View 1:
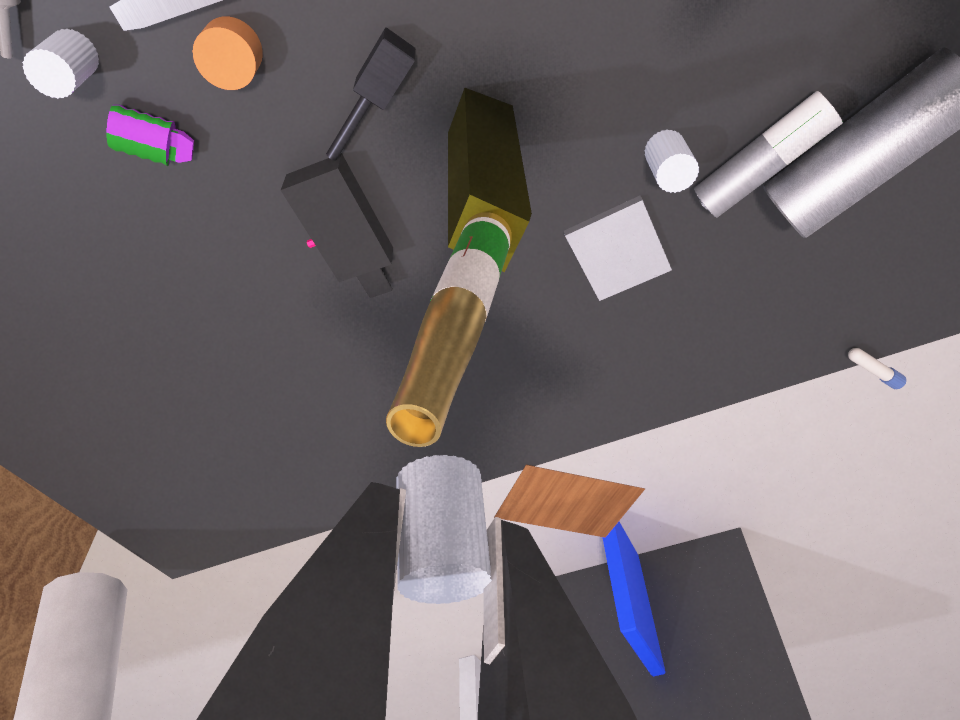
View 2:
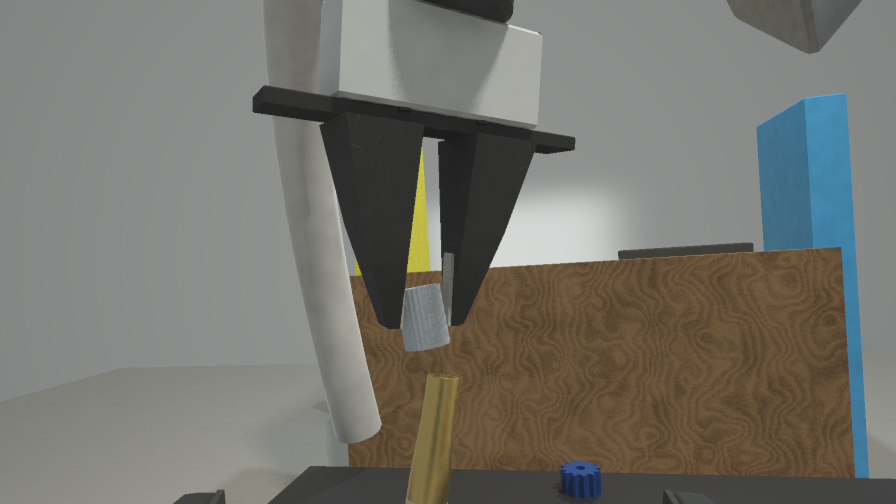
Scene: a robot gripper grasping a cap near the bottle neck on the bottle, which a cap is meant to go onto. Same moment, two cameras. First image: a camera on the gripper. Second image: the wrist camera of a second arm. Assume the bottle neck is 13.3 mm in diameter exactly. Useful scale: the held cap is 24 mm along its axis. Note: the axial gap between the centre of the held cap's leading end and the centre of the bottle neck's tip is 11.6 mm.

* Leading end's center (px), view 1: (438,478)
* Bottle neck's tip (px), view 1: (413,426)
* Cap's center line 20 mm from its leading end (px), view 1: (443,563)
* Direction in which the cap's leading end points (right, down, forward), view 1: [-0.09, -0.75, 0.66]
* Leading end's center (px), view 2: (427,346)
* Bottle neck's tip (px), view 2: (443,376)
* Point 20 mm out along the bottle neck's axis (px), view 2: (449,328)
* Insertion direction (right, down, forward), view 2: [-0.13, 0.98, -0.11]
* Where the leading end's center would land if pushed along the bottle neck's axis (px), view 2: (423,374)
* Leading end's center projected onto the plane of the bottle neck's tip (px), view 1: (450,442)
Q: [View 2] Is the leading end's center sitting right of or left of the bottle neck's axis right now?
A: Left
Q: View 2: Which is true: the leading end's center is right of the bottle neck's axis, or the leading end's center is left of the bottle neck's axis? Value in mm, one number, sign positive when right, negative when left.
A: -8.1
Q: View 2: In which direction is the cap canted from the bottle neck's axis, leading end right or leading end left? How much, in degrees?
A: Right, 18°
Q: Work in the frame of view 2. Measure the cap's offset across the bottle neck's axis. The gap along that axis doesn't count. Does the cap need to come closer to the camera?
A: No.
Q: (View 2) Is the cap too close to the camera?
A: Yes.
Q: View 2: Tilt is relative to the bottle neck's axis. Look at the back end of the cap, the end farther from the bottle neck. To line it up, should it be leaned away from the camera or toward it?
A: Away
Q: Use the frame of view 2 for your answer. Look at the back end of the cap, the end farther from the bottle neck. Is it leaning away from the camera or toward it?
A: Toward it
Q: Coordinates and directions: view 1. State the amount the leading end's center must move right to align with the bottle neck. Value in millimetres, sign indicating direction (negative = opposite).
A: -9.4
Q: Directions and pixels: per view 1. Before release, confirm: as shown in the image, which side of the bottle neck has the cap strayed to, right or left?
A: Right
